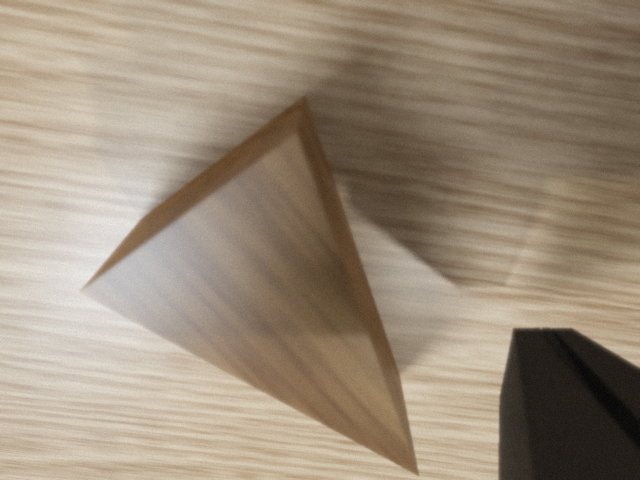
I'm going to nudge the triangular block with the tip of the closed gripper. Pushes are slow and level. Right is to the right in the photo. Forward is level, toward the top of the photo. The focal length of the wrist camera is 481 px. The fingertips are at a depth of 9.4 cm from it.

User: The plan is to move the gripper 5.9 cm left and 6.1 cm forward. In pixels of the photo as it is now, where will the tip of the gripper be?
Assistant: (195, 23)

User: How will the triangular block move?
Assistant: It slides, and turns counterclockwise by about 20° (seen from above).
